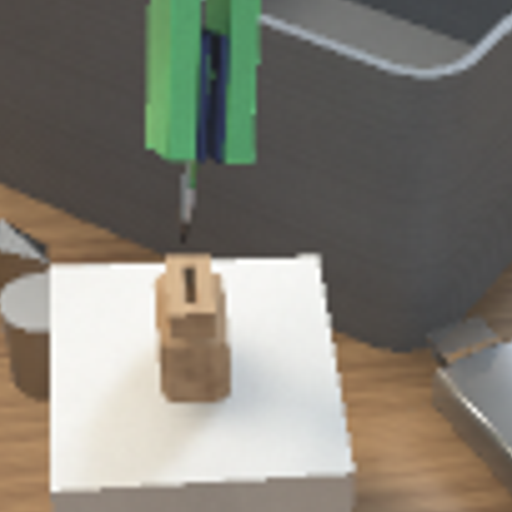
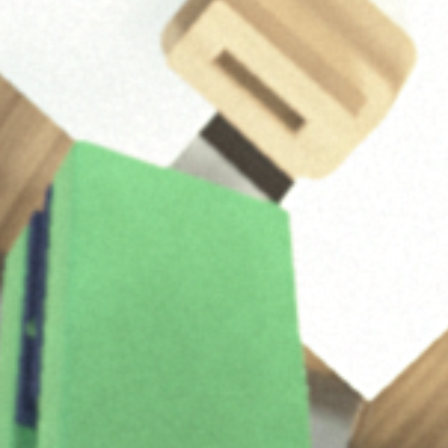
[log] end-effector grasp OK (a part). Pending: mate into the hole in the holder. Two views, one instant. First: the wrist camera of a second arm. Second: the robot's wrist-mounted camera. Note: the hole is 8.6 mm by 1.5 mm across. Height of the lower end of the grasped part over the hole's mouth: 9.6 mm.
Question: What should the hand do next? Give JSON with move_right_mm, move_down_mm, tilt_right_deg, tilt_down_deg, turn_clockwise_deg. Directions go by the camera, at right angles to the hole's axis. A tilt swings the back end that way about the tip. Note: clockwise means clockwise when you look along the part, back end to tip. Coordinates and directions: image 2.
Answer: {"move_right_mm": -2.2, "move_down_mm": -1.1, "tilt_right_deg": 7, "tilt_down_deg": -8, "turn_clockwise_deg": -1}
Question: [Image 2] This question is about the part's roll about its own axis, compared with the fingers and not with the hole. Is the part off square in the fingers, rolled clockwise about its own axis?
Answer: yes
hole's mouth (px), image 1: (189, 284)
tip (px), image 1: (182, 226)
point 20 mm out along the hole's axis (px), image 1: (183, 180)
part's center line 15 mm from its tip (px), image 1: (195, 146)
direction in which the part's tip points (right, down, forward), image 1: [-0.25, 0.63, 0.73]
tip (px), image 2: (254, 149)
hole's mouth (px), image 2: (258, 91)
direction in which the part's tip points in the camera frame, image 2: [0.40, -0.44, 0.80]
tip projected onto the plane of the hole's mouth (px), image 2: (286, 106)
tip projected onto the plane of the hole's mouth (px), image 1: (185, 274)
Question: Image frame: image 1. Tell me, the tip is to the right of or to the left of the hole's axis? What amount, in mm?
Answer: 1 mm left
